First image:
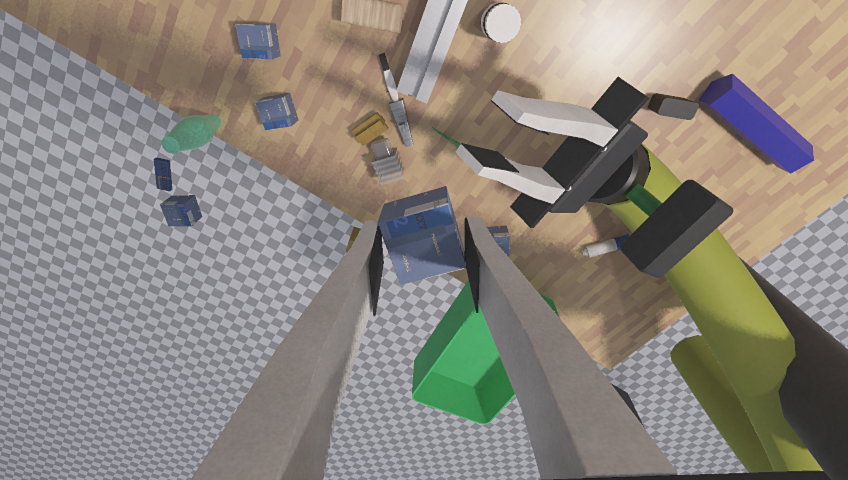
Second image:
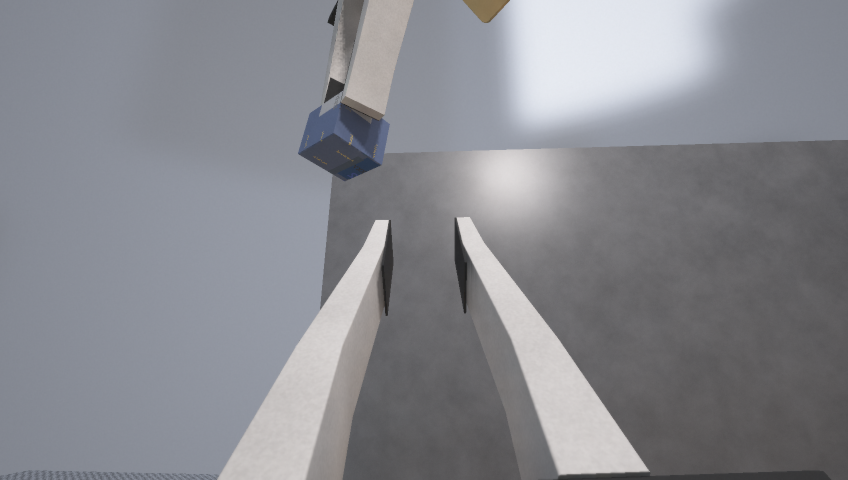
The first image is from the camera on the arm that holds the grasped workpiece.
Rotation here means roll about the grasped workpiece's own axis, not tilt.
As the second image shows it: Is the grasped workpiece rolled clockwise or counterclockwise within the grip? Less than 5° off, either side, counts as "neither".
Clockwise

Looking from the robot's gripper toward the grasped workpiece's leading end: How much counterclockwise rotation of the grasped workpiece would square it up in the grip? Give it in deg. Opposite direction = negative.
-15

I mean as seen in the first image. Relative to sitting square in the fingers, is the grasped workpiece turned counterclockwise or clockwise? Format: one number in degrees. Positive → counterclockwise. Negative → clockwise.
15
